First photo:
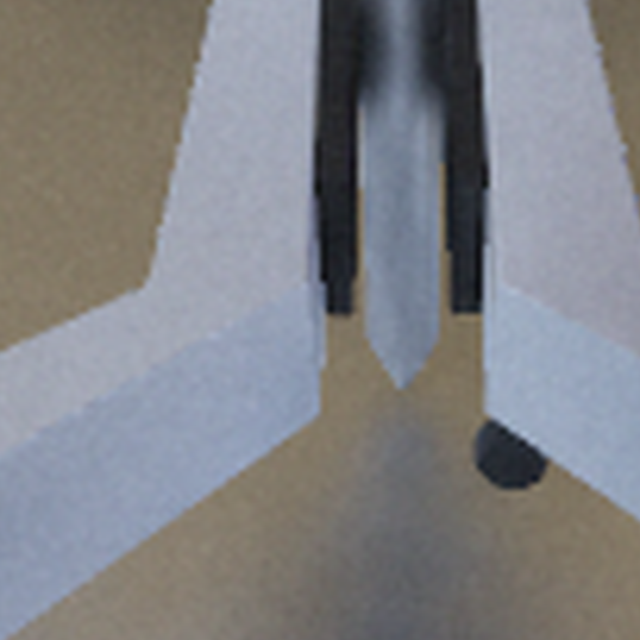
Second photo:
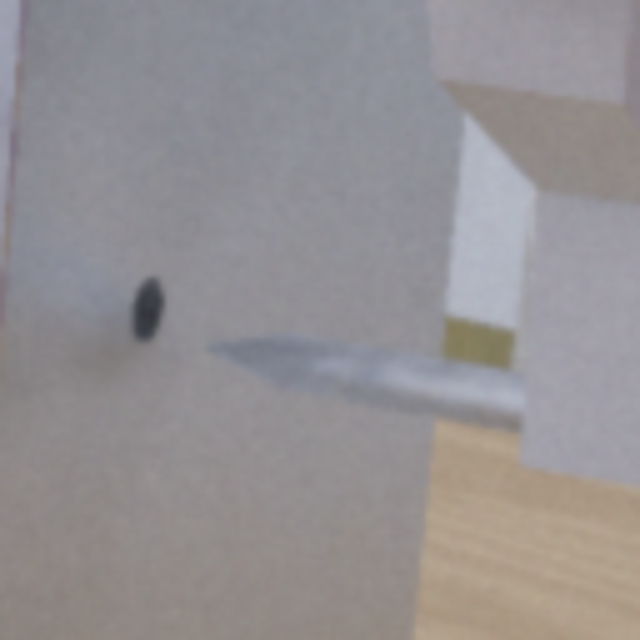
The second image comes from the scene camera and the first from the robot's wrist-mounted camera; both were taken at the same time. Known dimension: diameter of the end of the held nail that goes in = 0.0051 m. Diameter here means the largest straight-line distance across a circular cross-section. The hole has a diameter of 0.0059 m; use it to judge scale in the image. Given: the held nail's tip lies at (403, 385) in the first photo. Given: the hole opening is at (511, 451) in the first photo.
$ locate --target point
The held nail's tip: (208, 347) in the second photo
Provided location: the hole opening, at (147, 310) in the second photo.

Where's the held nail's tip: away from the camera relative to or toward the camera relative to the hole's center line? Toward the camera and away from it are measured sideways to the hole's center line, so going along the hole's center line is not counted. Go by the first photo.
away
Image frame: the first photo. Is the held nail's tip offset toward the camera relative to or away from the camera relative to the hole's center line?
away
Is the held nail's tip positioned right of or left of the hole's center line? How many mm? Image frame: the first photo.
8 mm left
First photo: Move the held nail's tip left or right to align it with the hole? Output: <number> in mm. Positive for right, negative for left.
+8
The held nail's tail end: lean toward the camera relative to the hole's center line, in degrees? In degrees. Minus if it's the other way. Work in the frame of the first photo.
-1
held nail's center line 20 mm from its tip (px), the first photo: (401, 236)
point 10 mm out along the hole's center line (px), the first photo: (517, 386)
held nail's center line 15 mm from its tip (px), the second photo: (360, 374)
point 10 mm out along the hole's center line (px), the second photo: (250, 326)
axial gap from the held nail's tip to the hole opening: 2 mm
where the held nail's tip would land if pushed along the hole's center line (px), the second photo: (189, 344)
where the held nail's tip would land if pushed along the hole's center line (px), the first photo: (403, 397)
